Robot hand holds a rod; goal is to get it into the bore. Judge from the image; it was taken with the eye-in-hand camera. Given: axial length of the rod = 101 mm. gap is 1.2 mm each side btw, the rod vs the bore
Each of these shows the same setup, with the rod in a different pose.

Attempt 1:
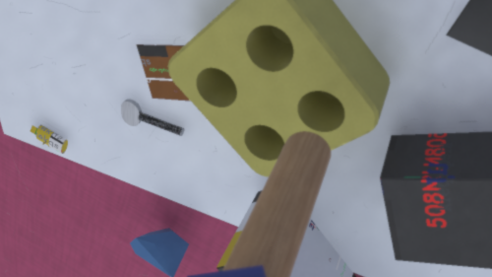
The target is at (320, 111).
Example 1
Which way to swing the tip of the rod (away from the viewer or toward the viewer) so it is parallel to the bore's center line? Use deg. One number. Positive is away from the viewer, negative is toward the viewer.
-3.5
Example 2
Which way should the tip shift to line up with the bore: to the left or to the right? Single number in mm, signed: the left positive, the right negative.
1.9
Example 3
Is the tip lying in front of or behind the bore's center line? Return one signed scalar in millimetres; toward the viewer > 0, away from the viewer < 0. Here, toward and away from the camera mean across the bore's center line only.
0.7

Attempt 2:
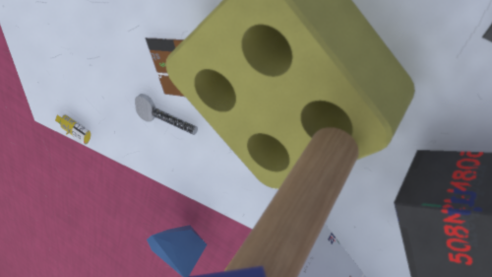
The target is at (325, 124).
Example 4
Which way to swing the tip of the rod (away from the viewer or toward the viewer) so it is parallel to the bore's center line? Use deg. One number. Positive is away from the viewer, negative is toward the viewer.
-4.3
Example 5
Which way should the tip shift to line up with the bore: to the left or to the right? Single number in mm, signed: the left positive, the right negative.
7.0
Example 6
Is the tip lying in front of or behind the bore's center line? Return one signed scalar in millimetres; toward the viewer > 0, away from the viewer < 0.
-3.5

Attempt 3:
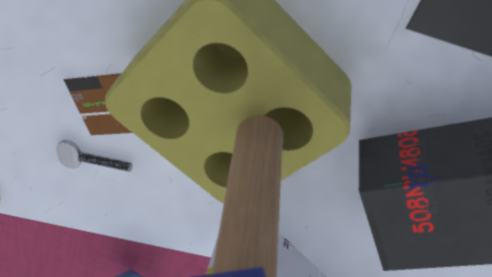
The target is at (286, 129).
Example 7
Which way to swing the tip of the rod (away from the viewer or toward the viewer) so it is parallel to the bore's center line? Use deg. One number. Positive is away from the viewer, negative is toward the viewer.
-1.8
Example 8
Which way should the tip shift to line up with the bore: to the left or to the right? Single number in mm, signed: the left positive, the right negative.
-9.0
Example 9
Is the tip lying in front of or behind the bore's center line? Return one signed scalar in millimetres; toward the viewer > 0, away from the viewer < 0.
-2.7

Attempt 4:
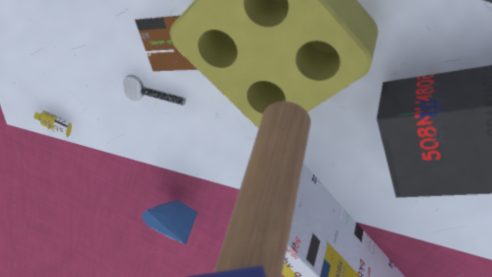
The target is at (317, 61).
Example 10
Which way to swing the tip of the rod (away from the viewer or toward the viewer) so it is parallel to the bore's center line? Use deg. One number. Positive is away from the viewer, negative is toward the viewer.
2.1
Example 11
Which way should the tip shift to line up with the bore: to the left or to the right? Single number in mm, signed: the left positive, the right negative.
-2.7
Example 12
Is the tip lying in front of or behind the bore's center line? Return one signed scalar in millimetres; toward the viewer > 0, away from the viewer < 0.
4.4

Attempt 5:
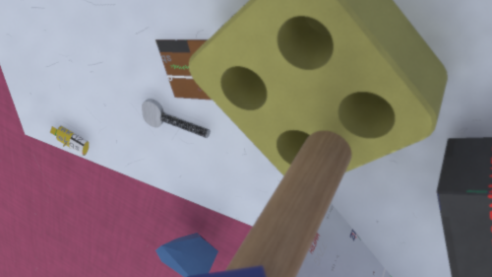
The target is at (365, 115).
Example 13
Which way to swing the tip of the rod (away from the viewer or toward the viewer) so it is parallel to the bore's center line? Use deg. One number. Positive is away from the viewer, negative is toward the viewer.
-4.0
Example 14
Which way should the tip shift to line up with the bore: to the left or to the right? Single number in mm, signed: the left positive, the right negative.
-6.7
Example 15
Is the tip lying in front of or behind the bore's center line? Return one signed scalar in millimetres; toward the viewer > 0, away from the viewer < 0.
-12.9

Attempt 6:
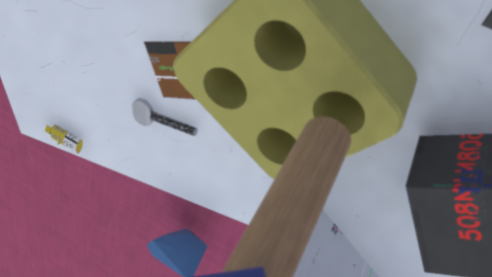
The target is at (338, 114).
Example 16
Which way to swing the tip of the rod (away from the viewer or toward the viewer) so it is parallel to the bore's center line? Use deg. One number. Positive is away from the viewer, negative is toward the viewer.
0.0
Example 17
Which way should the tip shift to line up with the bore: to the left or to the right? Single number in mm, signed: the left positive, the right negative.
0.0
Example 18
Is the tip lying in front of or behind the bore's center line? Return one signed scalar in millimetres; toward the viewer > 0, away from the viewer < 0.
0.0

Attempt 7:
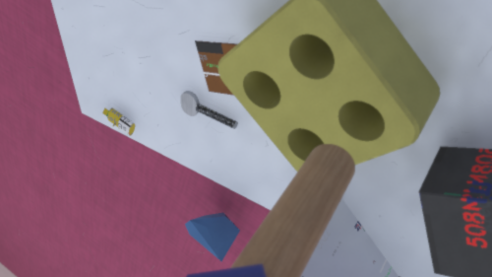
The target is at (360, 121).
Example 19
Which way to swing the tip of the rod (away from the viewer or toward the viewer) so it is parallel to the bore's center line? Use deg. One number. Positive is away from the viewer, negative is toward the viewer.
-10.4
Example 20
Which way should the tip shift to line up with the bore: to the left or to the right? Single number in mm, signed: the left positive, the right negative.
0.2
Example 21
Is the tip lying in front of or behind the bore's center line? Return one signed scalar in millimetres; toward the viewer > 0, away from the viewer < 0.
2.5

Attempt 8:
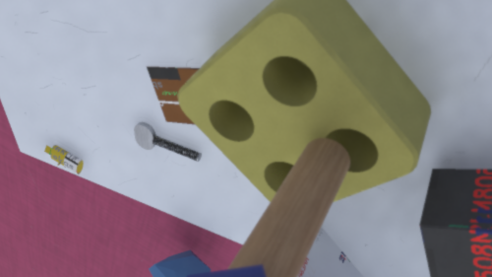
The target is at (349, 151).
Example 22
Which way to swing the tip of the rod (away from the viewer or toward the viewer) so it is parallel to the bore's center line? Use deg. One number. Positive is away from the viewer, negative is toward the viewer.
-6.4
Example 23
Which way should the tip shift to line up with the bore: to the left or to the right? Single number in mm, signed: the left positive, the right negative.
-6.2
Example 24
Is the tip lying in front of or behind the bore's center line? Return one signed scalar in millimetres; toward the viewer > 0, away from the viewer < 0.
-5.3
